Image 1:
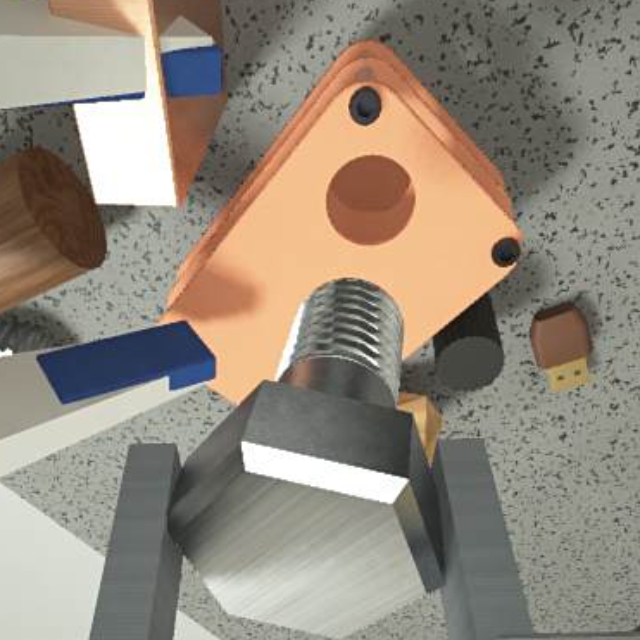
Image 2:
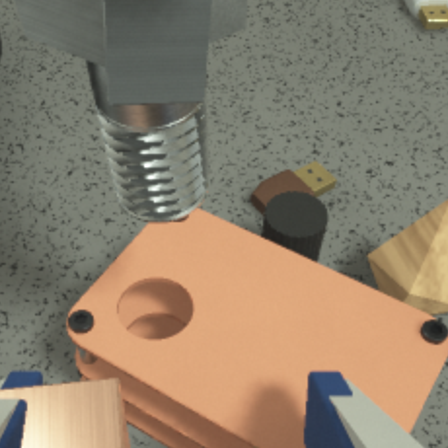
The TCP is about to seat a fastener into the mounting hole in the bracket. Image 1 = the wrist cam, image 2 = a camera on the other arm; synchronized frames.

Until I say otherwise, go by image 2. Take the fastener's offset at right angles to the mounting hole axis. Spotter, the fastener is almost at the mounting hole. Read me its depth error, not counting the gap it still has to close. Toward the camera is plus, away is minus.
+3 mm
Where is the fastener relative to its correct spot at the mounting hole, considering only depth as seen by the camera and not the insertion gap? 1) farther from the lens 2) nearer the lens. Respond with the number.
2
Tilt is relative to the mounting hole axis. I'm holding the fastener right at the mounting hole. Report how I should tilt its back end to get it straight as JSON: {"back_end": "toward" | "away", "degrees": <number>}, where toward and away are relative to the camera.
{"back_end": "away", "degrees": 5}
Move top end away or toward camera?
away
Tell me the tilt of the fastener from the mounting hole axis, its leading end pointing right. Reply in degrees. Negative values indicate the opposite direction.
3
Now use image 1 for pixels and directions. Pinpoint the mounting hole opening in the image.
(370, 202)
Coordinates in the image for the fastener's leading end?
(350, 326)
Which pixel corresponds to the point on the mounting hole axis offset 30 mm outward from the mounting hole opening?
(370, 269)
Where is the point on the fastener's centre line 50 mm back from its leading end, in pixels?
(308, 523)
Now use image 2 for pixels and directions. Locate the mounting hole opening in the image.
(155, 307)
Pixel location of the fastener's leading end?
(161, 187)
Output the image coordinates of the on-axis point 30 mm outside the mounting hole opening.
(150, 230)
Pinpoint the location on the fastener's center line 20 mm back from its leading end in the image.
(152, 112)
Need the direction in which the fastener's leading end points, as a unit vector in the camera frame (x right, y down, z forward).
[0.06, 0.47, 0.88]
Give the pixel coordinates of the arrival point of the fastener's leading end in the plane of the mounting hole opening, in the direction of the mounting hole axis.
(166, 317)
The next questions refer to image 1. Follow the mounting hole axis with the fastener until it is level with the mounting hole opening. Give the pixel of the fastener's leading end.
(354, 213)
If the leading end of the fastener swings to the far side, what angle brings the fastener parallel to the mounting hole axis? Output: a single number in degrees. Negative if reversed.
-4
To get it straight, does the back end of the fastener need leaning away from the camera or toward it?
Away from the camera
